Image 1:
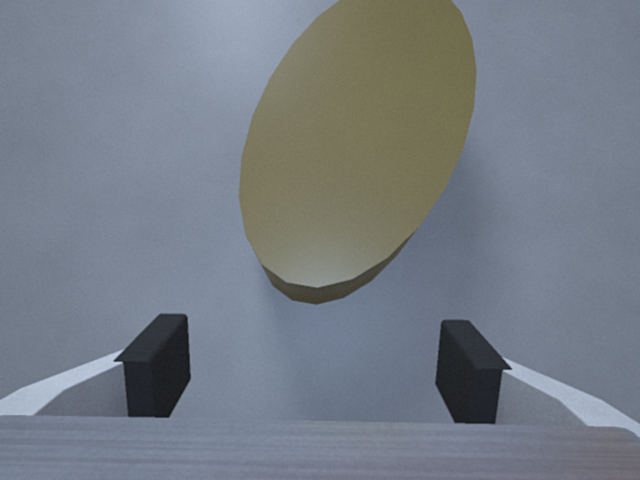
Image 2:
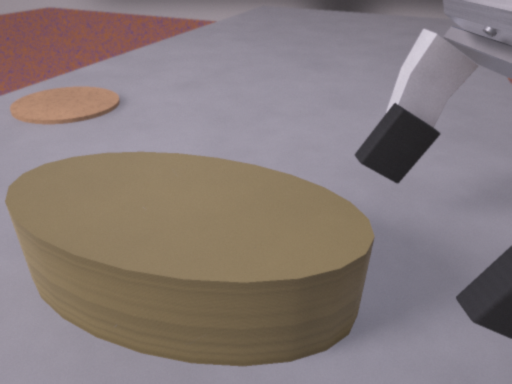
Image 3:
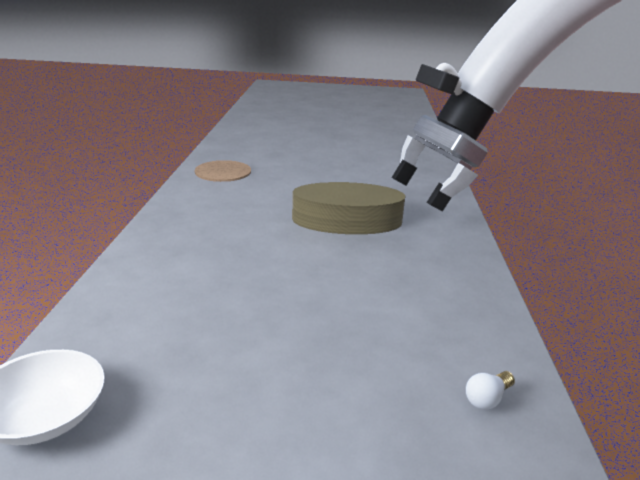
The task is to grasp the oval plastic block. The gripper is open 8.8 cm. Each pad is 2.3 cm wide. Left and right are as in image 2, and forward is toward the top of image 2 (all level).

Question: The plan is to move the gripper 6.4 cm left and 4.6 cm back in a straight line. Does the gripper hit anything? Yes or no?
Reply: Yes
